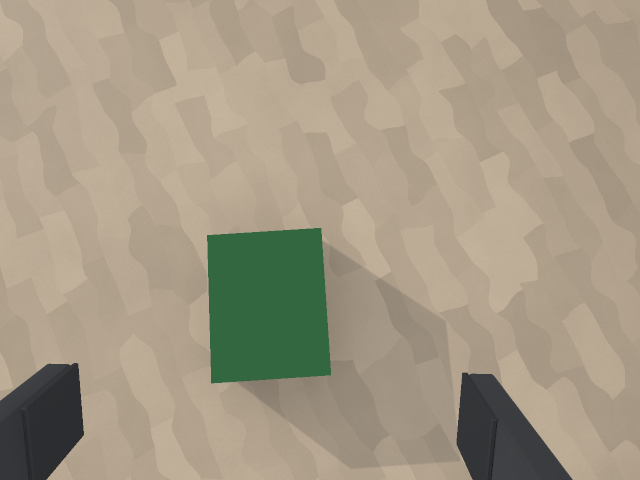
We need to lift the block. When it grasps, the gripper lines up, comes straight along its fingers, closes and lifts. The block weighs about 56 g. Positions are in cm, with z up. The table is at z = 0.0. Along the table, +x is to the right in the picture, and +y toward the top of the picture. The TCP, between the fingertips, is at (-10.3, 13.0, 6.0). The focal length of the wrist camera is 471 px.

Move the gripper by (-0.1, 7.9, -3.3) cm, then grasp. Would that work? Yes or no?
No
